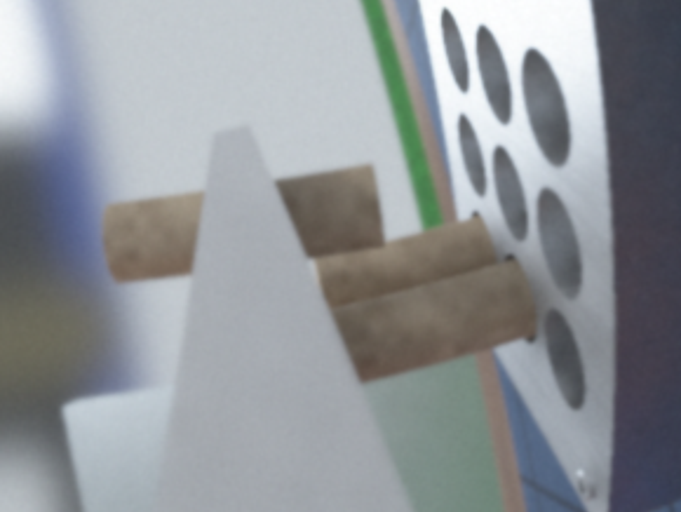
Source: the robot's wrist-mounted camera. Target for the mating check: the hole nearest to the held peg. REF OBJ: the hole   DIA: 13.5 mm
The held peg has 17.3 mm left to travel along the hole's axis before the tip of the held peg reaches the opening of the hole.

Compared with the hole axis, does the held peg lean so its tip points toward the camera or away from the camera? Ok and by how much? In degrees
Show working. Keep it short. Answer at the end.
Tip at (378, 205)
30 mm back along its center line: (157, 238)
If it were straight, that would be at (157, 256)
The difference has a component of 2.7 px away from the camera
At about 1.19 px/mm, that's 2.7 / 1.19 = 2.3 mm
Its tail end leans asin(2.3 / 30) = 4° that way, so its tip points toward the camera
Final answer: toward, 4°
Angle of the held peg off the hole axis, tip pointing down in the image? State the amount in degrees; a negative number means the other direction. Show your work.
Tip at (378, 205)
30 mm back along its center line: (157, 238)
If it were straight, that would be at (157, 256)
The difference has a component of 17.7 px up in the image
At about 7.36 px/mm, that's 17.7 / 7.36 = 2.4 mm
Its tail end leans asin(2.4 / 30) = 5° that way, so its tip points down in the image
Final answer: 5
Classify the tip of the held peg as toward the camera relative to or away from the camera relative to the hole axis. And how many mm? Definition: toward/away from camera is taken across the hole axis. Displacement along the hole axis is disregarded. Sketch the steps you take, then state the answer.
Tip at (378, 205), hole at (509, 193)
Gap along the axis ≈ 17.3 mm
Pushed straight in, it lands at (500, 171)
Its miss has a component of 3.2 px away from the camera
Scale that way ≈ 2.04 px/mm
Offset = 3.2 / 2.04 = 1.6 mm
Final answer: away, 1.6 mm
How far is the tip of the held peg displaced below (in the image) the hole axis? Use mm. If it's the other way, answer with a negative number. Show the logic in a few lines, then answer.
Tip at (378, 205), hole at (509, 193)
Gap along the axis ≈ 17.3 mm
Pushed straight in, it lands at (500, 171)
Its miss has a component of 23.2 px up in the image
Scale that way ≈ 7.47 px/mm
Offset = 23.2 / 7.47 = 3.1 mm
Final answer: -3.1
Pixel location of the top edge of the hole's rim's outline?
(496, 144)
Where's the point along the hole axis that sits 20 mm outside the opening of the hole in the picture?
(365, 232)
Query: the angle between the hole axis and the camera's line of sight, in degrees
74°
